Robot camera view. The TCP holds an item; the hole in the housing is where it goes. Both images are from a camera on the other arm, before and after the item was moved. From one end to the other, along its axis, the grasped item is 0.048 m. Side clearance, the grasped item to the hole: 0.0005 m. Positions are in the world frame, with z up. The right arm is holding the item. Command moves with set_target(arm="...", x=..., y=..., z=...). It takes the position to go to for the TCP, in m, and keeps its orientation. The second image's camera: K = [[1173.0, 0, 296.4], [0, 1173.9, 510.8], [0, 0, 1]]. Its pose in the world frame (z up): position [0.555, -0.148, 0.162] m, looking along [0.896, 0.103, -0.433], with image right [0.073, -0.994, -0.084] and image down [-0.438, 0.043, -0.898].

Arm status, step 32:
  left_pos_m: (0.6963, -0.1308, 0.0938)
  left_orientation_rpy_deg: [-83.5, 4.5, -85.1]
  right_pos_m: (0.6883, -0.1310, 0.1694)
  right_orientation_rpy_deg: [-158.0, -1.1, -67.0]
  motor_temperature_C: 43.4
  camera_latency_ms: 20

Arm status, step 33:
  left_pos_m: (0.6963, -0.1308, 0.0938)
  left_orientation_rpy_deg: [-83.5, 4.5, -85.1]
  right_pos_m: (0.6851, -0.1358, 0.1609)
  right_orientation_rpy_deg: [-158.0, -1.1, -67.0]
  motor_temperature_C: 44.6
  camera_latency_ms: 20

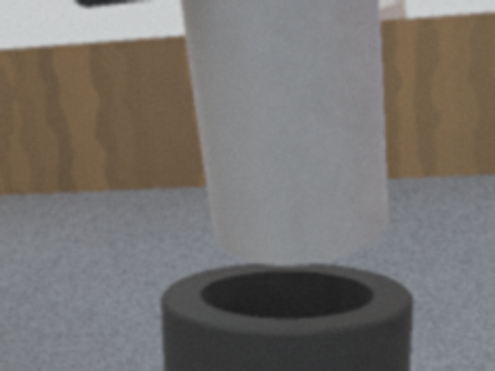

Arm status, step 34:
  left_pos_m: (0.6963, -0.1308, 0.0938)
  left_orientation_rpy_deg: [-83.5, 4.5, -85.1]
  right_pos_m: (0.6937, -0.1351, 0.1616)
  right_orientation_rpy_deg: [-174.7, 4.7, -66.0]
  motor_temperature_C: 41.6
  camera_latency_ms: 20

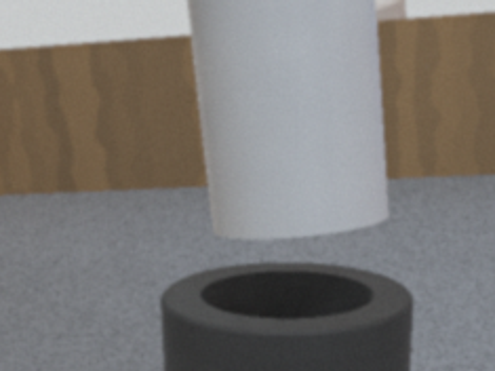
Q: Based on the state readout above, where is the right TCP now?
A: (0.6937, -0.1351, 0.1616)
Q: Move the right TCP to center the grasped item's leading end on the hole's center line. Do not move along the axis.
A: set_target(arm="right", x=0.6972, y=-0.1332, z=0.1618)
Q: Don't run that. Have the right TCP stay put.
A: set_target(arm="right", x=0.6937, y=-0.1351, z=0.1616)
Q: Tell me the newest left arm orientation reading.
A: [-83.5, 4.5, -85.1]
